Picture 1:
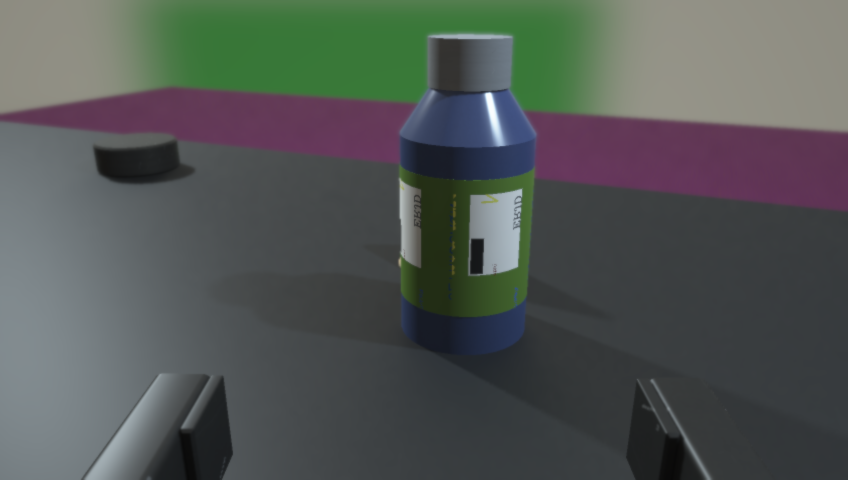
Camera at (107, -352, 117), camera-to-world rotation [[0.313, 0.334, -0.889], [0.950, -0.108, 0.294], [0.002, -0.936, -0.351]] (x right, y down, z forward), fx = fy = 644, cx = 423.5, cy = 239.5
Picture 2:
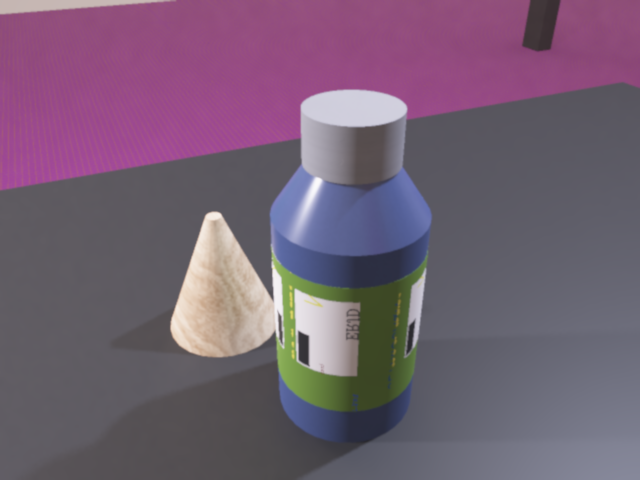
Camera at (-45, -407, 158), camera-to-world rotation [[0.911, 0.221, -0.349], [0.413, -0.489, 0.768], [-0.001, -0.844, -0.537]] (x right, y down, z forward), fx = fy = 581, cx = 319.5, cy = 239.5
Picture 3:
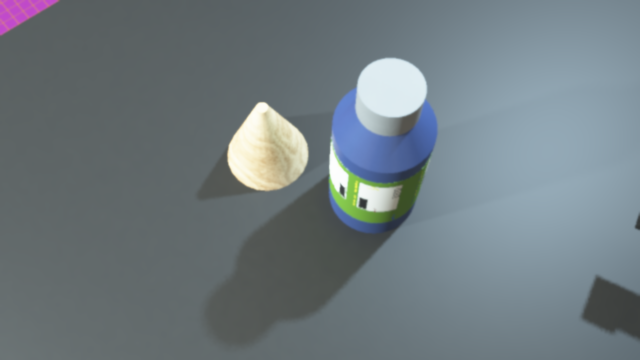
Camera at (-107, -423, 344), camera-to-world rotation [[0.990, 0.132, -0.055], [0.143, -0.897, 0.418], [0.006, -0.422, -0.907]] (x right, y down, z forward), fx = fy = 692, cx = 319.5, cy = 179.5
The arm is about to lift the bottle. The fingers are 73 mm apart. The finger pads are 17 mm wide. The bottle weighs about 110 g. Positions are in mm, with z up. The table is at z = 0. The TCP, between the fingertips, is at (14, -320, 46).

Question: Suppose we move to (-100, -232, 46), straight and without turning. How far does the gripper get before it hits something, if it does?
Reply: About 110 mm
